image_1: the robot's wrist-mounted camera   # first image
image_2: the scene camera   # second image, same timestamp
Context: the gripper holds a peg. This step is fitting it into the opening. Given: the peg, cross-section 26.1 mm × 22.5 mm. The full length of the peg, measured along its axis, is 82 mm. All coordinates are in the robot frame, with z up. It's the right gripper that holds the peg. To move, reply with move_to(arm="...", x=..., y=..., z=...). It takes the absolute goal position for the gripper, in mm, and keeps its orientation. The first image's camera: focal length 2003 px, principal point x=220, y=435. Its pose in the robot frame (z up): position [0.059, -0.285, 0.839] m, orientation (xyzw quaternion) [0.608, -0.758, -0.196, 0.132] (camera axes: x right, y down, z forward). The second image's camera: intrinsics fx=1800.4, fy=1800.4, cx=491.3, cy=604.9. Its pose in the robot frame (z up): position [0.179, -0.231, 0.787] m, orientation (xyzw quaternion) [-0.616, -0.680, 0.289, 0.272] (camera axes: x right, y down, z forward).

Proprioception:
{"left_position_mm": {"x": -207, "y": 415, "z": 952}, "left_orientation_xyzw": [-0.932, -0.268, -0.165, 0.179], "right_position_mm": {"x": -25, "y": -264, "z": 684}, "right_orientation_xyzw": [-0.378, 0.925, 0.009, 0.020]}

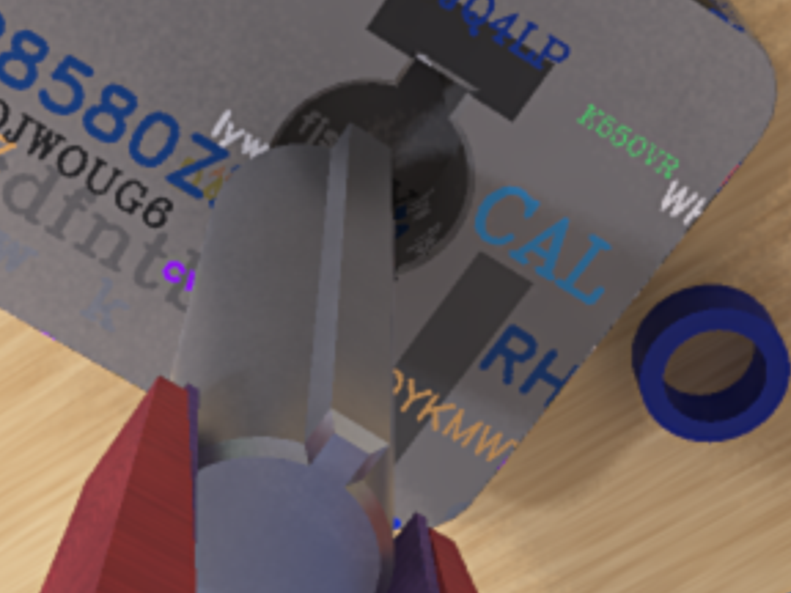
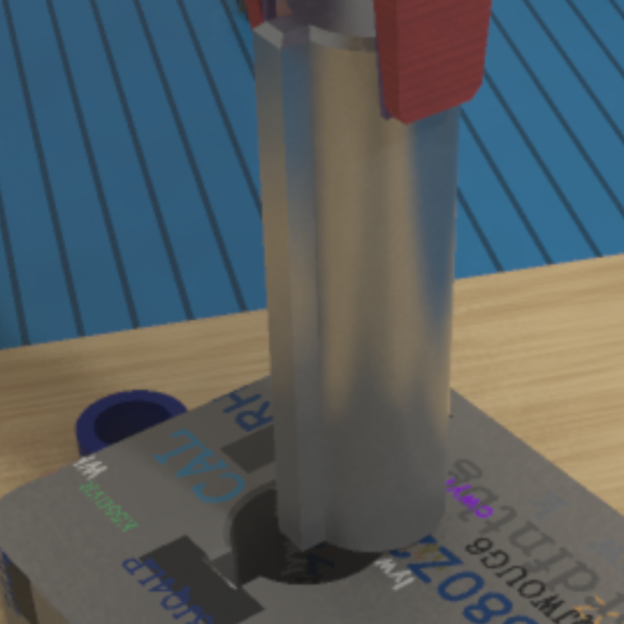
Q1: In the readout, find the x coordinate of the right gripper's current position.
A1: -25
